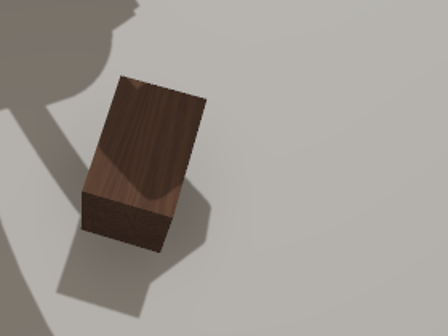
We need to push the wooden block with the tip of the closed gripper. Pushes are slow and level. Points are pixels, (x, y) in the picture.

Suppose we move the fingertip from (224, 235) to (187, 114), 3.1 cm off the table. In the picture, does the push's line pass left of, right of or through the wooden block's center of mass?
Right of it

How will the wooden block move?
It slides, and turns counterclockwise by about 25° (seen from above).
